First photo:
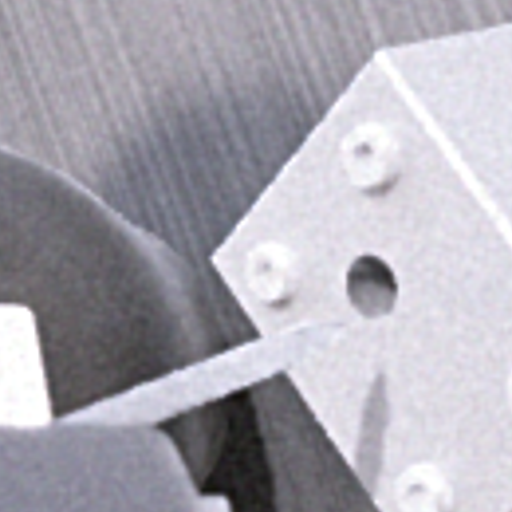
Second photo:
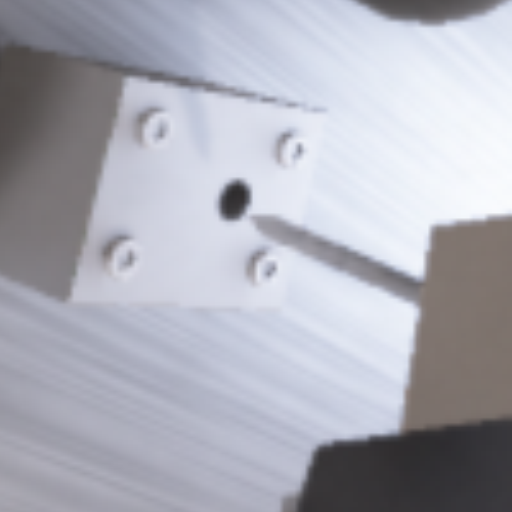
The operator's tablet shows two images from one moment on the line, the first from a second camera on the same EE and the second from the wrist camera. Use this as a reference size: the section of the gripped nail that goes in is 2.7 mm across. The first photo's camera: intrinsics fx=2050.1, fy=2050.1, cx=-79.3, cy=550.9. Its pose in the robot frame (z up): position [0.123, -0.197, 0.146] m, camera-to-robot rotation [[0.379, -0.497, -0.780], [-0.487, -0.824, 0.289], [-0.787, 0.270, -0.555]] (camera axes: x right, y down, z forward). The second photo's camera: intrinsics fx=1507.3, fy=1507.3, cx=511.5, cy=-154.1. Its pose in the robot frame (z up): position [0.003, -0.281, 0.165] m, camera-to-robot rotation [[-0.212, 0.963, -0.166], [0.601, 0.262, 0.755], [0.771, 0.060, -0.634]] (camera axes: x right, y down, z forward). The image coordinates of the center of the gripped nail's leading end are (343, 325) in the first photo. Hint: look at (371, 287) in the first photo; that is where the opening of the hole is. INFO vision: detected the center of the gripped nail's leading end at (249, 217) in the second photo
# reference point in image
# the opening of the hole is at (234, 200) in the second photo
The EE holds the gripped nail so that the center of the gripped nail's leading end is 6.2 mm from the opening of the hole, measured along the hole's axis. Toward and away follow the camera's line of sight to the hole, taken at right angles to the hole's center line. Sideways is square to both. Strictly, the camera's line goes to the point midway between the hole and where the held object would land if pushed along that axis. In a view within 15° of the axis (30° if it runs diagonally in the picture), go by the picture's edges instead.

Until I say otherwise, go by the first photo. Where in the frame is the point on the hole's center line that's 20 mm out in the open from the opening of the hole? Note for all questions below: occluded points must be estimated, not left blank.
(187, 342)
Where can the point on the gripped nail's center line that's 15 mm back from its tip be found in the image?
(217, 376)
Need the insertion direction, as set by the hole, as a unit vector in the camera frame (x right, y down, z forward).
[0.79, -0.27, 0.55]
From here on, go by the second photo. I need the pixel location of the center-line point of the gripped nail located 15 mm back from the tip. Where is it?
(328, 252)
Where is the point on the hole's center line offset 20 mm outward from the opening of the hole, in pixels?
(349, 237)
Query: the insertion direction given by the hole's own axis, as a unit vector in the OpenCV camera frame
[-0.77, -0.06, 0.63]
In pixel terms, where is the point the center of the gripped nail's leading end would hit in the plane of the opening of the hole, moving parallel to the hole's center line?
(215, 206)
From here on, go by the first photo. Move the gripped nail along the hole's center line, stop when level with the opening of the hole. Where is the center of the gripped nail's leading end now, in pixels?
(397, 308)
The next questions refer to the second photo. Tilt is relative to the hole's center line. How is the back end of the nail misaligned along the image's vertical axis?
Tilted down
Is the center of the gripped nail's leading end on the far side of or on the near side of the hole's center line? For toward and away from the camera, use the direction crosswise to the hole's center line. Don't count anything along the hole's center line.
Near side
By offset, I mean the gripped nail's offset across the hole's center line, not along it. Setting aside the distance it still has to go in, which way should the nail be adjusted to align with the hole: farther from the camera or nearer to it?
Farther
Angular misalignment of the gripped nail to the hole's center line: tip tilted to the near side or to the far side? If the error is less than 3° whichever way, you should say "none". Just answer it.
Far side
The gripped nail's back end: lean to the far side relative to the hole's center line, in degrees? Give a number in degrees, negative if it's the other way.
-4
